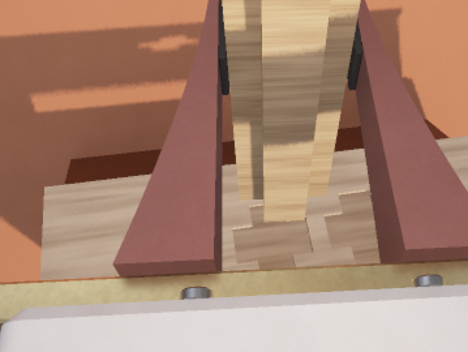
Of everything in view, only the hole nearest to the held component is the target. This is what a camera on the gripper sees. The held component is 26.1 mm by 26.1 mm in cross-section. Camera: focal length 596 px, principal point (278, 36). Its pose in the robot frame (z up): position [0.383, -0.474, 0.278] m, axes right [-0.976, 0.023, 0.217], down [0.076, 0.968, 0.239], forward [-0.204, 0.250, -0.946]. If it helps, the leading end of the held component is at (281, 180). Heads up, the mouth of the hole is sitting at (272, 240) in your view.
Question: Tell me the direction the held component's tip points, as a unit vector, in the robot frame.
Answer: [-0.10, 0.81, -0.58]
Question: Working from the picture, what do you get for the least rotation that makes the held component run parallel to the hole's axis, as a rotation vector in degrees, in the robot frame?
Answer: [-3, -3, -4]
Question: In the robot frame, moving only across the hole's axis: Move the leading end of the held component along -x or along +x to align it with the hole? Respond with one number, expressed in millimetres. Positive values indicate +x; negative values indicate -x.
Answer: 1
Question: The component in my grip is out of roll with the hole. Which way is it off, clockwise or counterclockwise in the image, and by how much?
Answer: Clockwise, by 7.6°.
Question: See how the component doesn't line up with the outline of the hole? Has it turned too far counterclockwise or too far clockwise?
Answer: clockwise
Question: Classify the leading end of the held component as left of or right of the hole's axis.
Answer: Left
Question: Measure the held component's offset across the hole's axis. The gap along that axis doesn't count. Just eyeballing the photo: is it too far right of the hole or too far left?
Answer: It's too far left.
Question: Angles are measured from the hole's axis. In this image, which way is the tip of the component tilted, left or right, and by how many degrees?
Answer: Right, 6.4 degrees
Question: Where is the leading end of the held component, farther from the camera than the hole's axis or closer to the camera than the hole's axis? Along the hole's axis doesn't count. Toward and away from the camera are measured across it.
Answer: Farther
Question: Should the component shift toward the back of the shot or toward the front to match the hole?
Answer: Toward the front
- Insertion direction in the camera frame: [-0.12, 0.60, 0.79]
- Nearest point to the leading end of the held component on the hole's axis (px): (284, 203)
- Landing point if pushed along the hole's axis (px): (270, 218)
